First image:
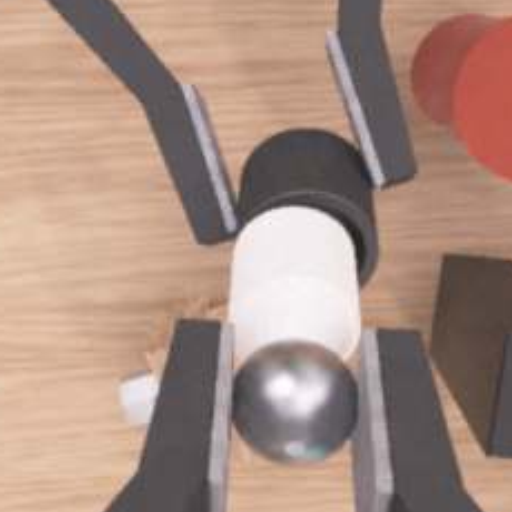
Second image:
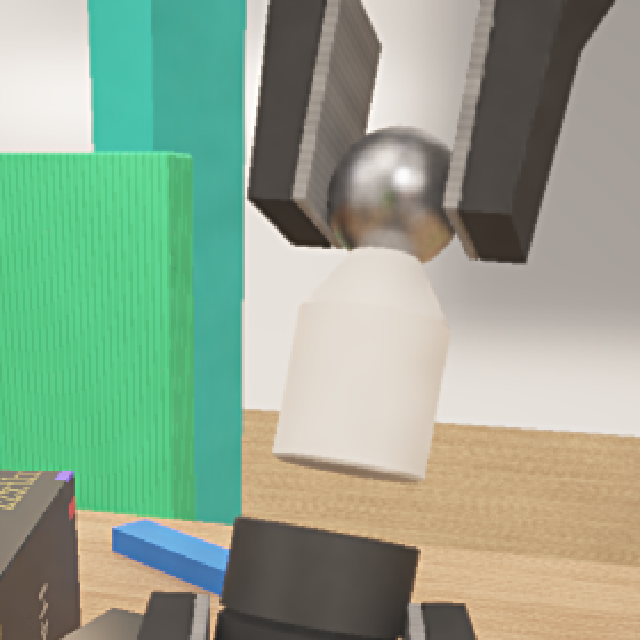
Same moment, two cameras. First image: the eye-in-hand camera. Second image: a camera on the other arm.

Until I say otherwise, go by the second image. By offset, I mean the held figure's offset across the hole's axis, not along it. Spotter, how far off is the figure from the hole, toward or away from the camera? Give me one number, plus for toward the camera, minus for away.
+5.2 mm
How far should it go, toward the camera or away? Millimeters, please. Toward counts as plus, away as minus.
-5.2 mm
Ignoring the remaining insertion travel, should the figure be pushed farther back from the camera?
Yes.
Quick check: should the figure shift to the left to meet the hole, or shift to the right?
It should shift to the left.
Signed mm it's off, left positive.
-1.1 mm
